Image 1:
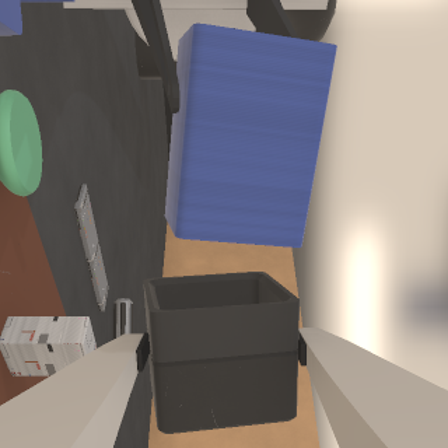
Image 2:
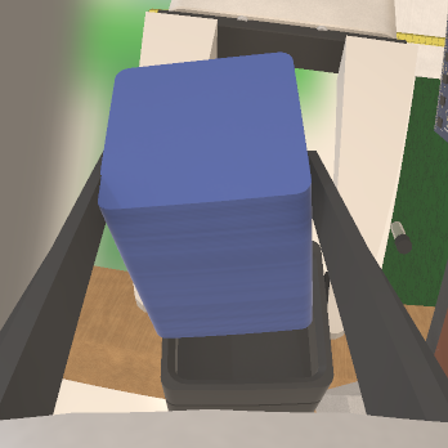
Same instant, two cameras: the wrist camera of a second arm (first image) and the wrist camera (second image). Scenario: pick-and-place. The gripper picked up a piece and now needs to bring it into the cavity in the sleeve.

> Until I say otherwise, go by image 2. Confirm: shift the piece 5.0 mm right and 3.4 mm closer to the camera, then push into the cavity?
Not yet. Swing the piece's rear end 8 degrees right and 3 degrees closer to the camera, pivoting on its leading end. Then make that move, and guide it straight in.
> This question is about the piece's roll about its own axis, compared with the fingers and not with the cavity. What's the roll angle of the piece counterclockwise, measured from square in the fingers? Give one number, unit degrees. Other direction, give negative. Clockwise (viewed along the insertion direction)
0
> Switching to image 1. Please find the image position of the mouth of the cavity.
(214,289)
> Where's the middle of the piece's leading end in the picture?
(228,230)
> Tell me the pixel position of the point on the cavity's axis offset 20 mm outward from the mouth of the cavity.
(212,231)
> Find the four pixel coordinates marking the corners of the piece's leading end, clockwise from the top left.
(163,214), (269,223), (304,248), (175,238)
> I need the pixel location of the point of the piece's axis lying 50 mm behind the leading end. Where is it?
(249,62)
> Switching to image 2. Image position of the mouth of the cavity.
(245,311)
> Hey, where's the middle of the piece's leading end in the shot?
(231,267)
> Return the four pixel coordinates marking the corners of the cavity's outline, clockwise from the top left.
(177,251), (309,250), (320,374), (174,377)
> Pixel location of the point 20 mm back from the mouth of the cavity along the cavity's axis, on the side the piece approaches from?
(249,281)
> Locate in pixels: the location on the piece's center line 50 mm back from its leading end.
(205,140)
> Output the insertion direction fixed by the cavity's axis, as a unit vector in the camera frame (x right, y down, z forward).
[0.00, 0.68, 0.73]
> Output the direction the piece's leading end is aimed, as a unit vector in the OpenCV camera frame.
[0.13, 0.72, 0.68]
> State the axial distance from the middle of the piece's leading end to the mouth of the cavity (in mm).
20.7 mm
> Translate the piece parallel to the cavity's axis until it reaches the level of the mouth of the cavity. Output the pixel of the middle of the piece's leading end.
(229,299)
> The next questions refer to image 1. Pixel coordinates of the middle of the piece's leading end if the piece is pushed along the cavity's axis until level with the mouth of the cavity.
(229,290)
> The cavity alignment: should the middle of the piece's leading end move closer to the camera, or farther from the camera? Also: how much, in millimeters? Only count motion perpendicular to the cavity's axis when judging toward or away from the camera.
farther, 3.0 mm
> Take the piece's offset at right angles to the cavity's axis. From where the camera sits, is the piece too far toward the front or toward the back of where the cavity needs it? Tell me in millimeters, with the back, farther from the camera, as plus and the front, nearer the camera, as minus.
-3.0 mm
